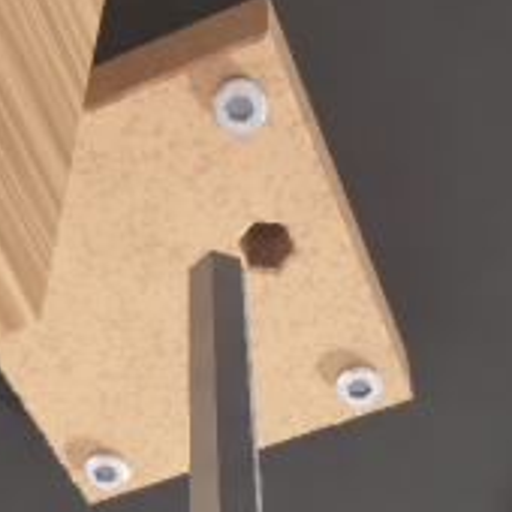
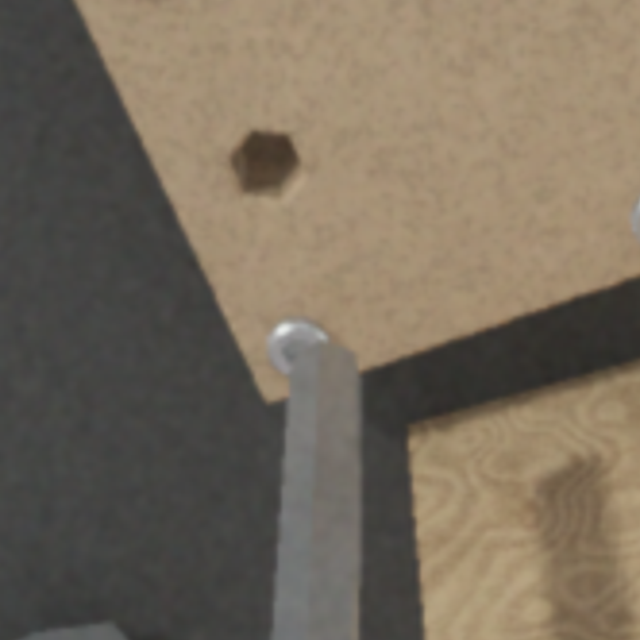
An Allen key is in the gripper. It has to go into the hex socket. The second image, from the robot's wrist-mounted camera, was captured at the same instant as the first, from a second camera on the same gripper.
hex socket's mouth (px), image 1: (266, 247)
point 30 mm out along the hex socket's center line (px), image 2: (261, 346)
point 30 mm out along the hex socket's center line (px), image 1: (270, 403)
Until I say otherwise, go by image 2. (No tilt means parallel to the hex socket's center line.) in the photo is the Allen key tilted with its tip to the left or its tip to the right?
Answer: right
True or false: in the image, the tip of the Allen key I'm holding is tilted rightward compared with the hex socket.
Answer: True
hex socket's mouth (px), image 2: (266, 168)
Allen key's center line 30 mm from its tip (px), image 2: (317, 600)
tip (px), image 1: (217, 275)
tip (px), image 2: (326, 369)
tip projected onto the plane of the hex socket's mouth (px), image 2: (323, 255)
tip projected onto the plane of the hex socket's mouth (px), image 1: (220, 181)
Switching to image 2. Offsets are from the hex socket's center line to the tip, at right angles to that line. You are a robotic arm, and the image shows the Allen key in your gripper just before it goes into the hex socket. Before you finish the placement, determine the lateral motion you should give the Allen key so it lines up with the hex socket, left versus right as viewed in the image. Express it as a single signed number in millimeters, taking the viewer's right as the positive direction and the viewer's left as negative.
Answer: -5.1 mm
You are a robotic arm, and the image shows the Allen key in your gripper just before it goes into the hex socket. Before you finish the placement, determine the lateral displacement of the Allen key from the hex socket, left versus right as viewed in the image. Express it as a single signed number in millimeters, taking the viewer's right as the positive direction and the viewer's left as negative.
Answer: +5.1 mm
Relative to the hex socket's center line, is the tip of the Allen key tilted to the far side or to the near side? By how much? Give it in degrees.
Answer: near side, 0.1°
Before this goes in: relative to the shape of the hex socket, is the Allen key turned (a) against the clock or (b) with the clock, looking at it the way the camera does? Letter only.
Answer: b
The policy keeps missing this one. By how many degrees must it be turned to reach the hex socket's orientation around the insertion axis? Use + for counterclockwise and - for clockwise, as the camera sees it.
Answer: 11.3°
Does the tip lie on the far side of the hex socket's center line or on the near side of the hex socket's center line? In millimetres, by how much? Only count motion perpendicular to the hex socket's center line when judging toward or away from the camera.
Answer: far side, 8.2 mm
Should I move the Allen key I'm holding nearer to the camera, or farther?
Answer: I should move it nearer.
